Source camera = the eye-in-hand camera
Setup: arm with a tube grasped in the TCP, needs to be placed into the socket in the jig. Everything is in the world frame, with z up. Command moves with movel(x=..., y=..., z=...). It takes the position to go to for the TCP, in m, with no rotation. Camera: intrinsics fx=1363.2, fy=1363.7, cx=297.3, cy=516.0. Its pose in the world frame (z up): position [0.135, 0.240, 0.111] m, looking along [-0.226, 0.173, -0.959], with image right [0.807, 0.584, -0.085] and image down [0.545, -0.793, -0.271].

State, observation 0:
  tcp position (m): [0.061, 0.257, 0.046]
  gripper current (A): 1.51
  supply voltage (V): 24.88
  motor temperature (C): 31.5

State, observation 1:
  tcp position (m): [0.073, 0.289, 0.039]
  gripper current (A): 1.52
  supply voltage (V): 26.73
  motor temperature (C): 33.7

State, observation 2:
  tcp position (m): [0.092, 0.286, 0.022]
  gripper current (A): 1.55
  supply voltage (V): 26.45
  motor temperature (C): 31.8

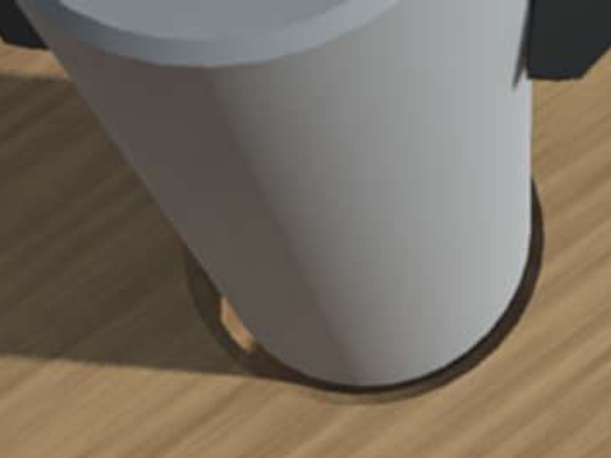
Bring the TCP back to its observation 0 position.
movel(x=0.061, y=0.257, z=0.046)
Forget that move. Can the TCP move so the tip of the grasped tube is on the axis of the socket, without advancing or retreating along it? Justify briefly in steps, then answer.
Now at [0.092, 0.286, 0.022]
Move by [-0.001, 0.000, 0.000]
x: 0.092 - 0.001 = 0.091
y: 0.286 + 0.000 = 0.286
z: 0.022 + 0.000 = 0.022
Answer: movel(x=0.091, y=0.286, z=0.022)
